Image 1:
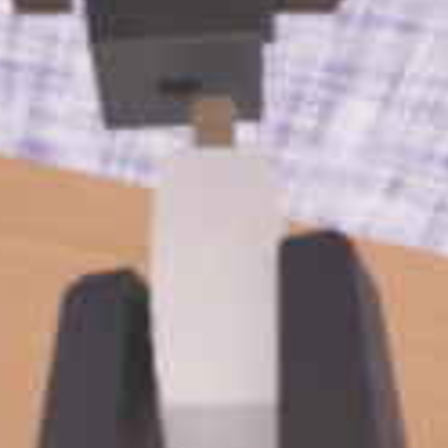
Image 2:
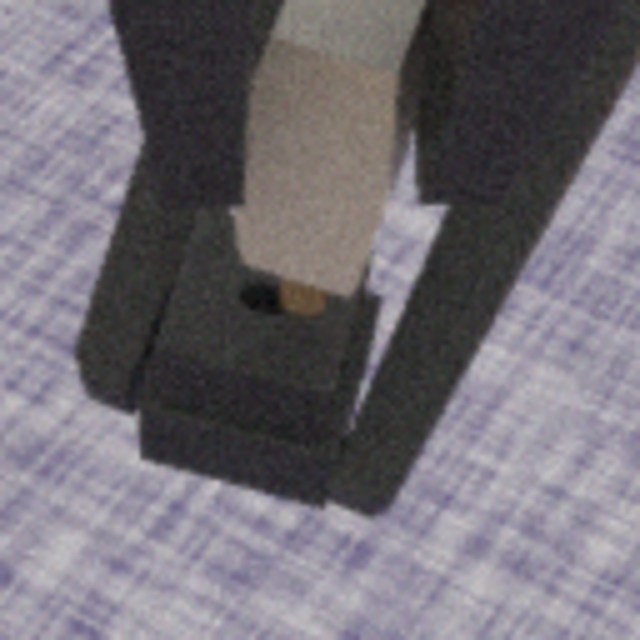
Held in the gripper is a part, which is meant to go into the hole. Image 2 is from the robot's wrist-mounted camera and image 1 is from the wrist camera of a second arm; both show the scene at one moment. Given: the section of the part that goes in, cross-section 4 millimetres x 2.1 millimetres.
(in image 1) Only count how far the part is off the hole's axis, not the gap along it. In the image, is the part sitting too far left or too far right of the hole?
Right

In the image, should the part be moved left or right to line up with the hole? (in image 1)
Left

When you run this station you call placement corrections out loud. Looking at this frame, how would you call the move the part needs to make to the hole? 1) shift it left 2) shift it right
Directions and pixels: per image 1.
1

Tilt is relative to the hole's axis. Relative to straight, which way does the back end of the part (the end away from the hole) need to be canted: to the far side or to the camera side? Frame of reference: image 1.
Far side

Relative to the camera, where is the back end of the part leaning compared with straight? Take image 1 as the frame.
Toward the camera

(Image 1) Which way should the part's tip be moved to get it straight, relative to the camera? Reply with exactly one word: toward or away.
toward
